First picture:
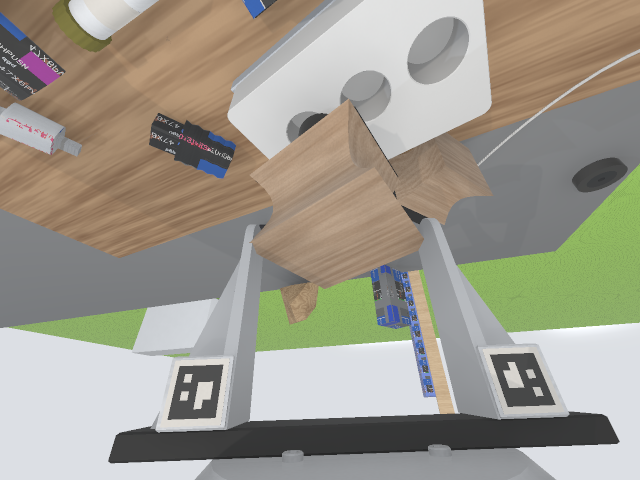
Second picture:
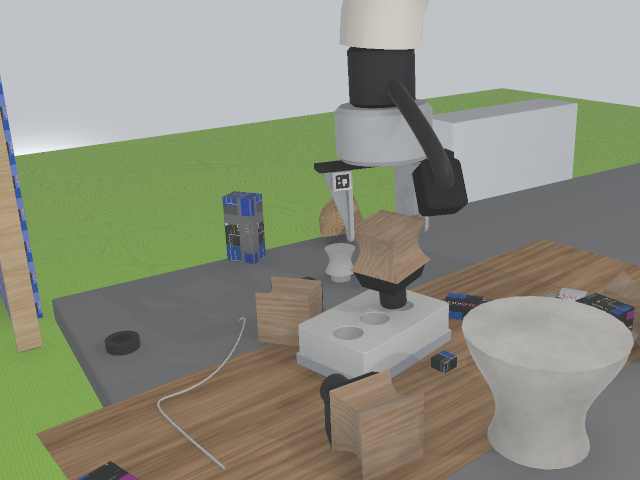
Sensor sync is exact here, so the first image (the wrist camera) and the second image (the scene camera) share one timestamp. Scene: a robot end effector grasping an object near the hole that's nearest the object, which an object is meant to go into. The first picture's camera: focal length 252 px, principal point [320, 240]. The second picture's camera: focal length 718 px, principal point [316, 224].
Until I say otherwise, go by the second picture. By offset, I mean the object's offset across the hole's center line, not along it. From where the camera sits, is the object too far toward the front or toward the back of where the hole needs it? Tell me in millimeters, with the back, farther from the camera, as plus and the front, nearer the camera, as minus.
-5 mm
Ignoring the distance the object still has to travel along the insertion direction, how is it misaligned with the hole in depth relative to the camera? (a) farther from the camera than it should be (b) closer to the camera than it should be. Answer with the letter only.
b
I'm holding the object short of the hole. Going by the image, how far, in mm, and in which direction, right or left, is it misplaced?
5 mm, left
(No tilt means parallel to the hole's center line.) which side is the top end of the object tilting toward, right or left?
left
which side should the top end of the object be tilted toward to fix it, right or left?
right
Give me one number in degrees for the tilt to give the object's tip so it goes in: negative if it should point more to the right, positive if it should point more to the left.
+4°
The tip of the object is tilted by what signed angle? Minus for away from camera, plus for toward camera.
-5°
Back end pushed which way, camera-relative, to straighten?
Away from the camera.
